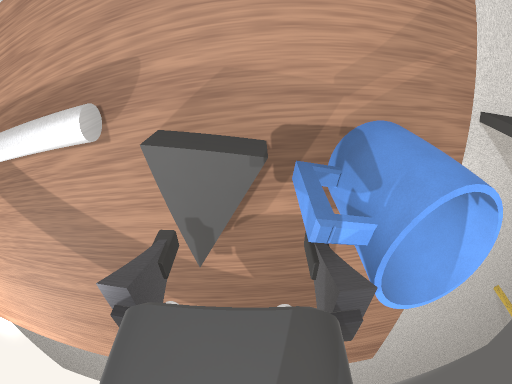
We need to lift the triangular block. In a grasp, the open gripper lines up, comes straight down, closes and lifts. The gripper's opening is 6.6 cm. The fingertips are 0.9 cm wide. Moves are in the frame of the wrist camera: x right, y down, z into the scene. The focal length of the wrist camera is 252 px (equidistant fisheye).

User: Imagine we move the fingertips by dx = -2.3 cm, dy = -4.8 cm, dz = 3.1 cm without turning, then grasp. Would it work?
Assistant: No

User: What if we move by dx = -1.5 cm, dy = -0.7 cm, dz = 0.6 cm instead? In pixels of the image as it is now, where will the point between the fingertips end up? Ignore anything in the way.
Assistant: (212, 224)

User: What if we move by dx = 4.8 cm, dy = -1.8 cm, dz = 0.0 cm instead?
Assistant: (332, 203)

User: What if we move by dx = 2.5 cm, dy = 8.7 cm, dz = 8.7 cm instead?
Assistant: (274, 312)

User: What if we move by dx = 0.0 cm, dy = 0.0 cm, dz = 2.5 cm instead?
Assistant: (242, 231)
